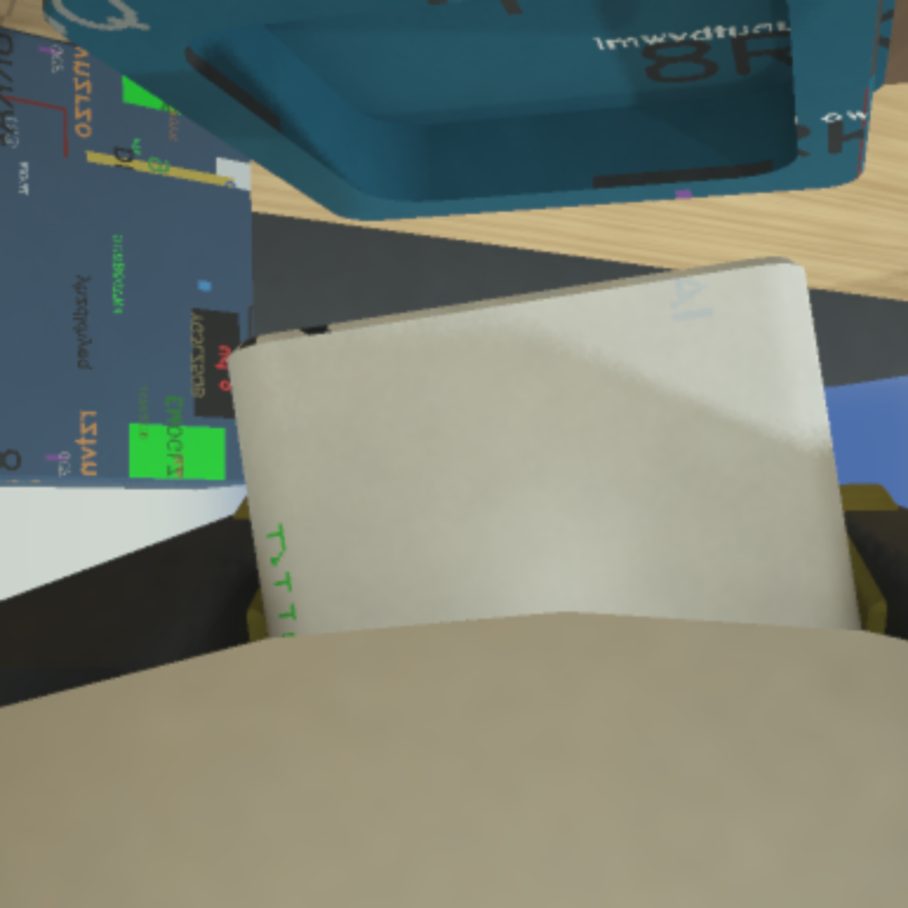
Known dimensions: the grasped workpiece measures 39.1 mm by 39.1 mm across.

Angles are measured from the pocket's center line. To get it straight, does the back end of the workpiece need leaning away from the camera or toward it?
Away from the camera
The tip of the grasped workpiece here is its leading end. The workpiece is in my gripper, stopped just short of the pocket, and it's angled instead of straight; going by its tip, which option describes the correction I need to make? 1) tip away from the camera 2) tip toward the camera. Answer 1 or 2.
2
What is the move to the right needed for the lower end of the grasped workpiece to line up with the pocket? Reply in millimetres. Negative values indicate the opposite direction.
0.6
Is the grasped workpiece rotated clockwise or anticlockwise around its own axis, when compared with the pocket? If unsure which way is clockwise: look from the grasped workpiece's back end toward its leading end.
Clockwise
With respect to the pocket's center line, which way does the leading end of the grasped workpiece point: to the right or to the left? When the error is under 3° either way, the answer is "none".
Left
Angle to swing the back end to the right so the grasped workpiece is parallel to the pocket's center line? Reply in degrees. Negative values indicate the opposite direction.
-8
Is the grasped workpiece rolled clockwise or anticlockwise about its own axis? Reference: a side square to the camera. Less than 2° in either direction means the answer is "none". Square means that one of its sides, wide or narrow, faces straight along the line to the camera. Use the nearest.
none
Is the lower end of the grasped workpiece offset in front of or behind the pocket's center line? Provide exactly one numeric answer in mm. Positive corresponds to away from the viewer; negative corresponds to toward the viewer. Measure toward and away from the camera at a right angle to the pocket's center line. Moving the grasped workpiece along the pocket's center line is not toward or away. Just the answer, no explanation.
-4.9
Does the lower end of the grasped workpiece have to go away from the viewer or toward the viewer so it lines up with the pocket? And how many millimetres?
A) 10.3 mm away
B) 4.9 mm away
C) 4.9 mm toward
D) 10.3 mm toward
B
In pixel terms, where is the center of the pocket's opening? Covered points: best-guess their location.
(528, 116)
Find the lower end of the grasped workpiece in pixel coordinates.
(523, 353)
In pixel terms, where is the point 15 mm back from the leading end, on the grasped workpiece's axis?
(551, 537)
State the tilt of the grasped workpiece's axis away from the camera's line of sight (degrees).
79°
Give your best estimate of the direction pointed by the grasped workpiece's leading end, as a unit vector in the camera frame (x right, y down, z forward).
[-0.15, -0.99, 0.02]
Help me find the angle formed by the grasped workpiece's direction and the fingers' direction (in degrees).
65°
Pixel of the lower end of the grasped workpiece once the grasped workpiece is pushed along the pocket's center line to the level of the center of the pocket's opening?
(520, 94)
